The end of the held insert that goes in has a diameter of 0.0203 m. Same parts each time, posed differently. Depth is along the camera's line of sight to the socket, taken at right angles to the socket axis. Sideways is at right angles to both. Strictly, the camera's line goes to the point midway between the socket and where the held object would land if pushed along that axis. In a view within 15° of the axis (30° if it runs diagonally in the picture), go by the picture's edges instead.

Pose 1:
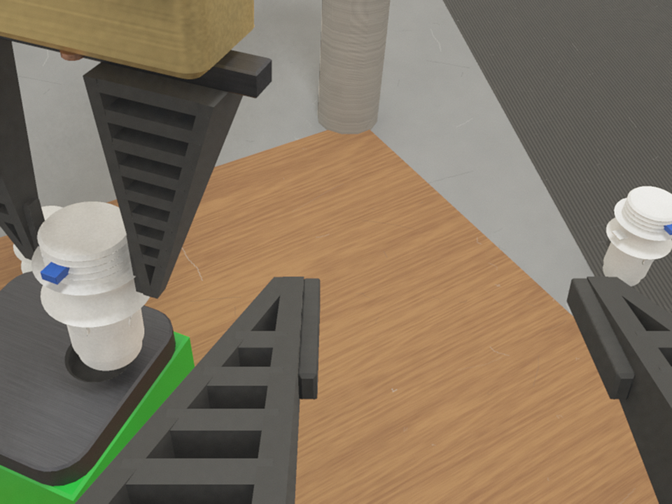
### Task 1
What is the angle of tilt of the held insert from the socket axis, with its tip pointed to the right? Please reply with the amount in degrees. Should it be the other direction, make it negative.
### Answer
-3
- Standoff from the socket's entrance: 5.9 mm

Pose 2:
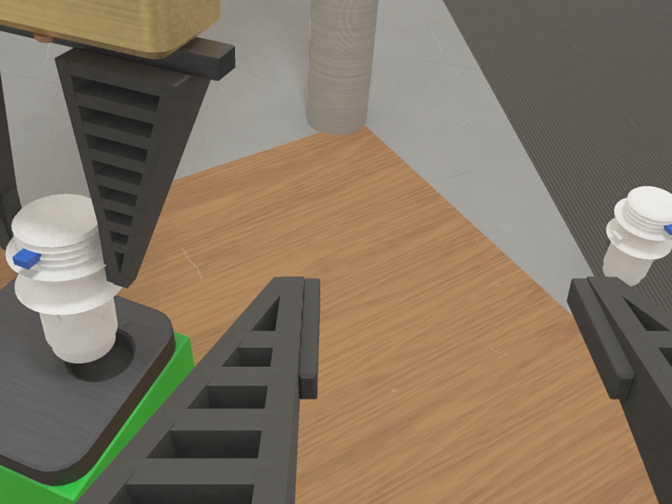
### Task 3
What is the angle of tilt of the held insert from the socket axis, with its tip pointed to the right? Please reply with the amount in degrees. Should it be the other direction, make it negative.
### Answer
-5
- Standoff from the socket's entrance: 3.7 mm

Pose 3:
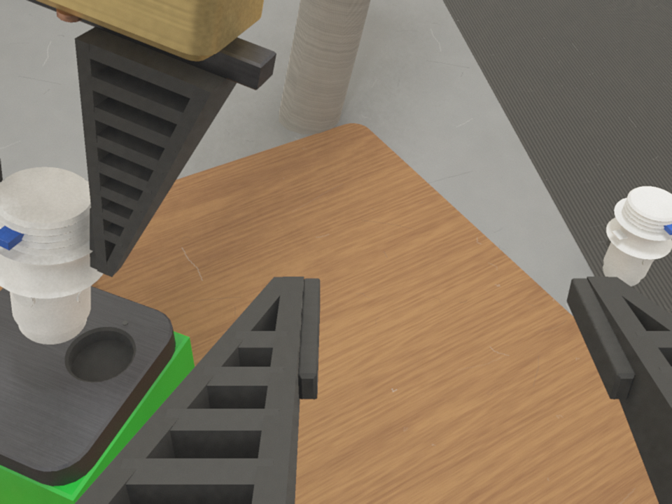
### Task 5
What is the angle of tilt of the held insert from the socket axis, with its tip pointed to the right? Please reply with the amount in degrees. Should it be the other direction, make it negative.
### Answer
-11
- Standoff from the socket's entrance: 19.1 mm

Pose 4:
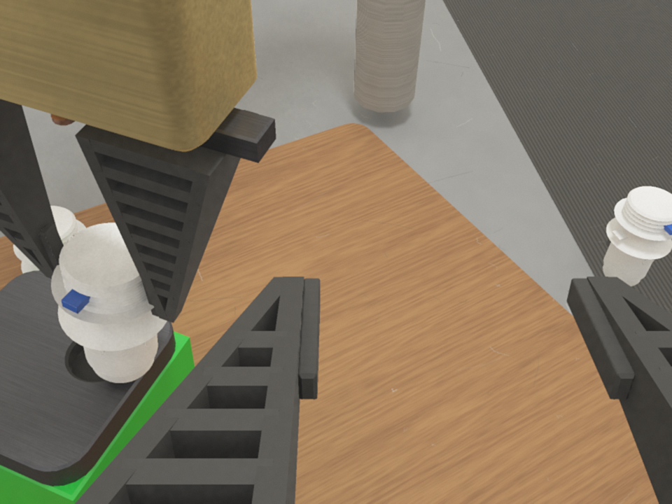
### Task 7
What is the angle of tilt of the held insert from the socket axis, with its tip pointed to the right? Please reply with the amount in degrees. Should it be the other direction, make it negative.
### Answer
-4
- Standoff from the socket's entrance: 3.1 mm

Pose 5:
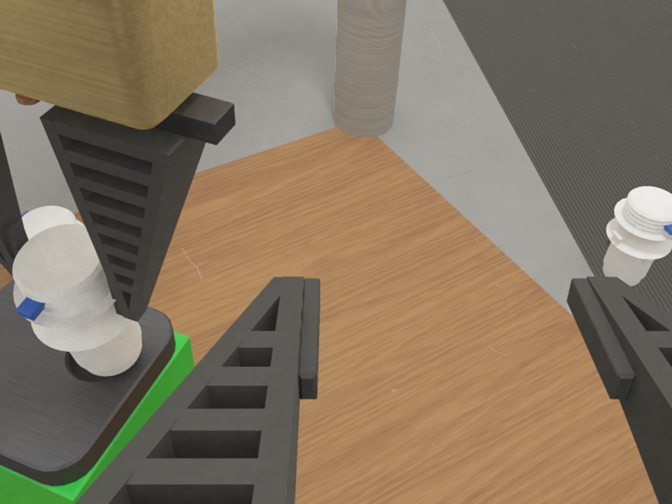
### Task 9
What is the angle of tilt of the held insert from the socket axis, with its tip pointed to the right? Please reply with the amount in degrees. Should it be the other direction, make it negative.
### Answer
7
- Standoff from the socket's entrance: 2.5 mm

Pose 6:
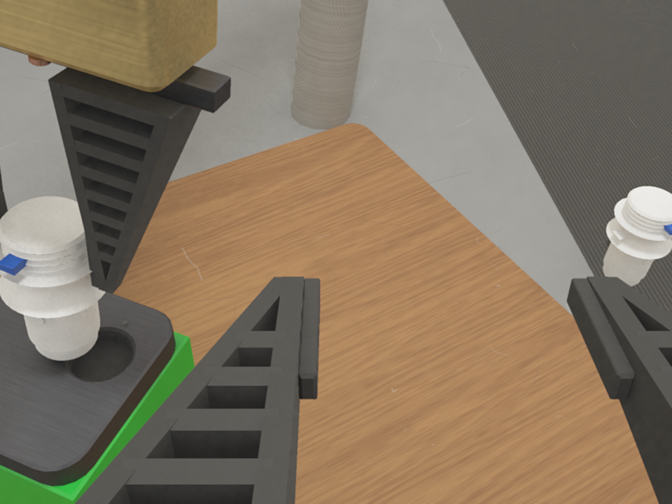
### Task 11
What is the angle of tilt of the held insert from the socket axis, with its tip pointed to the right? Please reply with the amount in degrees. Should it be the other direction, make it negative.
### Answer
-6
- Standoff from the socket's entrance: 2.3 mm

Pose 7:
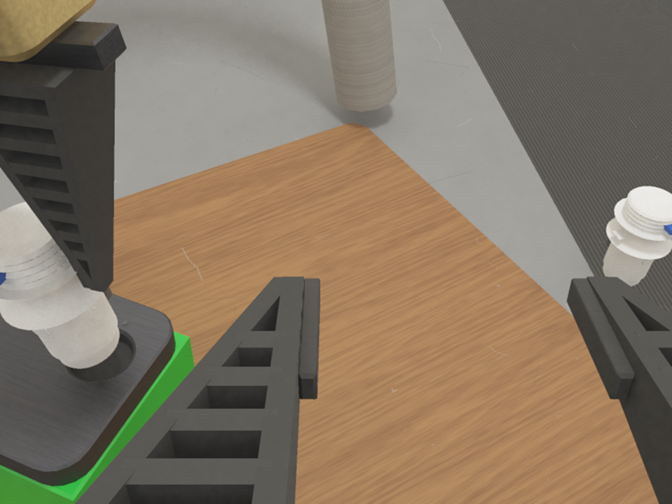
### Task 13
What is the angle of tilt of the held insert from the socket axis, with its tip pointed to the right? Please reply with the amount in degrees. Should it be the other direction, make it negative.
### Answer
9
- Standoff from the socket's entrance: 9.1 mm

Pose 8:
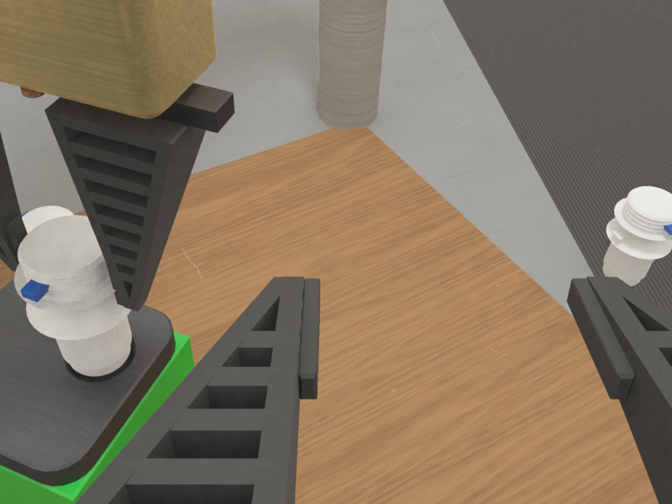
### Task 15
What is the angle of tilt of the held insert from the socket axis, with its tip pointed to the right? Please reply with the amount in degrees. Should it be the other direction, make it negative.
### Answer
0
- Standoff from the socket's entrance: 0.6 mm
